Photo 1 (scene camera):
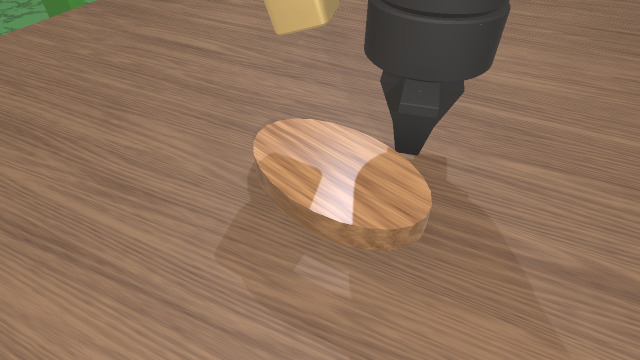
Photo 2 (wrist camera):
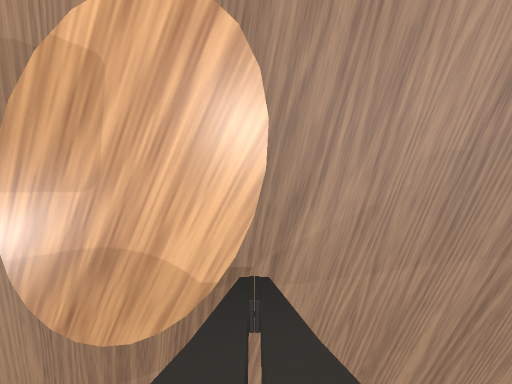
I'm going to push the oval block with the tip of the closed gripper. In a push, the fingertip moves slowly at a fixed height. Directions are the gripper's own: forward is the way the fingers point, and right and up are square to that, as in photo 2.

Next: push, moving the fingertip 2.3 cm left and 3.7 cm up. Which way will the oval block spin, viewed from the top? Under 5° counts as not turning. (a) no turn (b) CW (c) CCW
c

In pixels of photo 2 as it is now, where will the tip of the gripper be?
(194, 211)

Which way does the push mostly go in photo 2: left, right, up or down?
up

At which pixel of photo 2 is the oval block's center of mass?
(138, 198)

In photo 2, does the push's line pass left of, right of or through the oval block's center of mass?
Right of it

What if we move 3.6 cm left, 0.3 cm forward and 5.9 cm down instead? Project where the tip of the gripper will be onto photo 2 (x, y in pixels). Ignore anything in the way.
(186, 379)

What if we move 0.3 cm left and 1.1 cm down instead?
(248, 311)
